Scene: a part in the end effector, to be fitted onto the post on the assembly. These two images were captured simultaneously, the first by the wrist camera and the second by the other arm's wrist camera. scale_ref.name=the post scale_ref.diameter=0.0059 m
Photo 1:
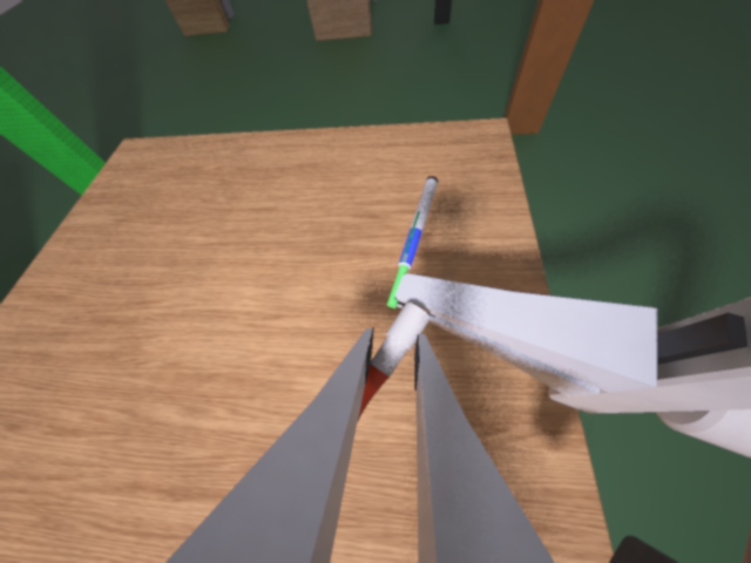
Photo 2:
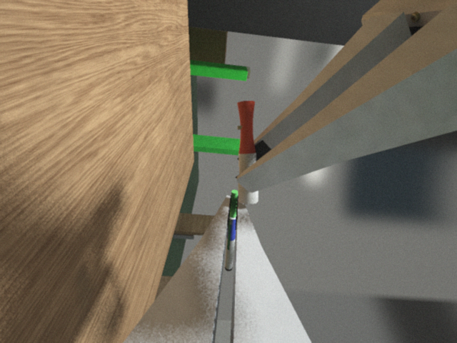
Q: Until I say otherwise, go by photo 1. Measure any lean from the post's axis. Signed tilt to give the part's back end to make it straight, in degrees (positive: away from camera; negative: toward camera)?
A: -8°
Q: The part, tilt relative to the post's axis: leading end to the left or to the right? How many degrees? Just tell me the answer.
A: right, 16 deg
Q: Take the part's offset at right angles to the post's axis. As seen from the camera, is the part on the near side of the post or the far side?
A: near
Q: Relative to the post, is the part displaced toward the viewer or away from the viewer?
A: Toward the viewer
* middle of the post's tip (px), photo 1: (391, 305)
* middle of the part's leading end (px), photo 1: (418, 310)
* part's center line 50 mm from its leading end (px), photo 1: (369, 385)
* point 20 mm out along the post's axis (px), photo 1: (382, 335)
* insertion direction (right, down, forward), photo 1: [0.31, -0.87, 0.39]
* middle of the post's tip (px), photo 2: (234, 191)
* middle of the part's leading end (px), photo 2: (248, 201)
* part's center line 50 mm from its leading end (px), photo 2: (246, 140)
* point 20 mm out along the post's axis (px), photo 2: (236, 172)
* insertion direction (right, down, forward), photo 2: [-0.05, 0.89, 0.45]
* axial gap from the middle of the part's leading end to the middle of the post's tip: 2.6 mm
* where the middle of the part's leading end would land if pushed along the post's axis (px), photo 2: (247, 203)
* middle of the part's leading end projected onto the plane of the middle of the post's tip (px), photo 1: (419, 306)
